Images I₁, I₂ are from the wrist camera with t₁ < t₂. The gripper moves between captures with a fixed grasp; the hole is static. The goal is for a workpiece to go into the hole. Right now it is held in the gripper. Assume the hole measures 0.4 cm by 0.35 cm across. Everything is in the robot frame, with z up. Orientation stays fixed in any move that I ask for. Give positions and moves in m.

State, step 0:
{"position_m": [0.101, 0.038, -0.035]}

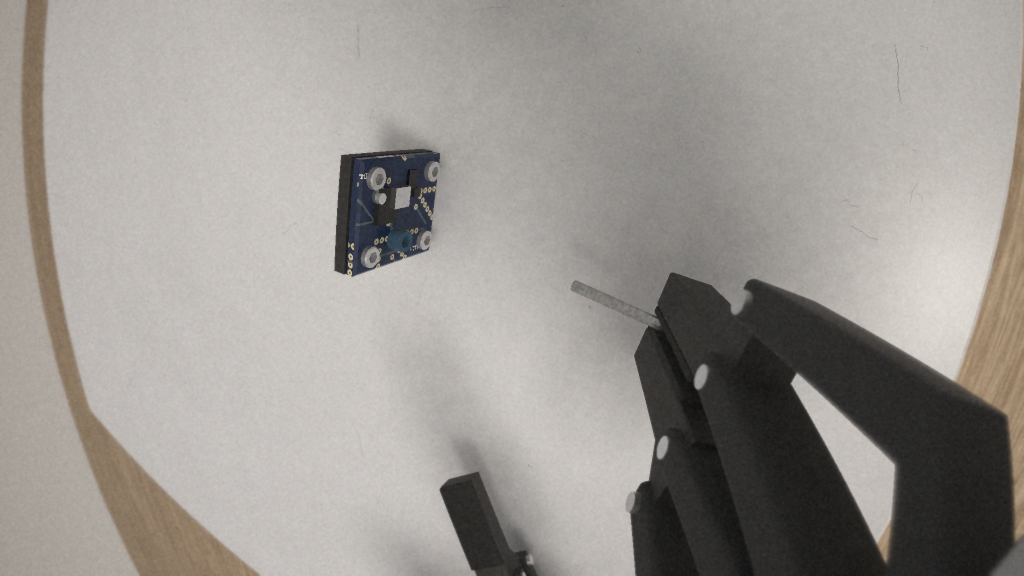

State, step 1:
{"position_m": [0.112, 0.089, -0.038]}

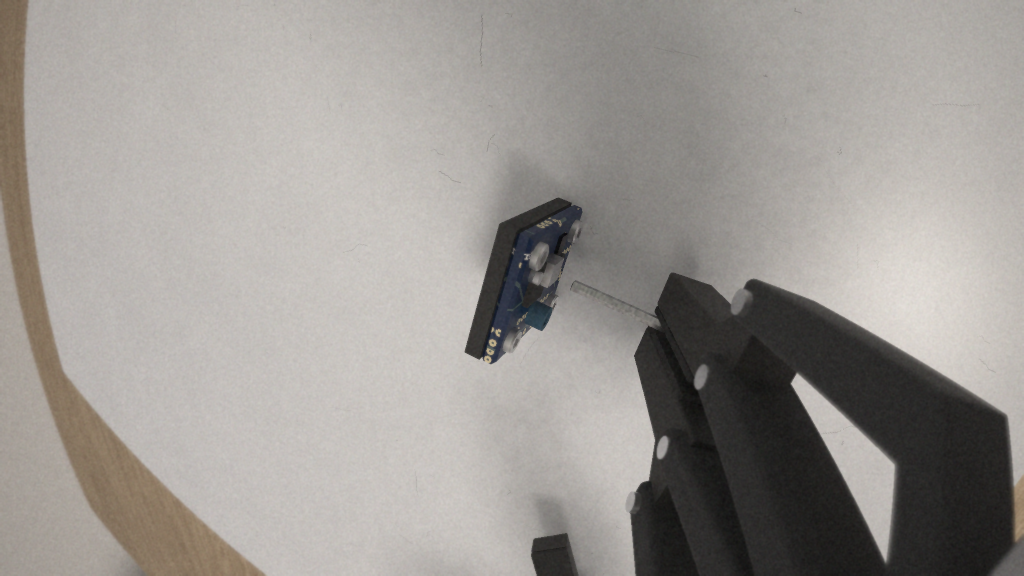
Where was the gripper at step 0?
[0.101, 0.038, -0.035]
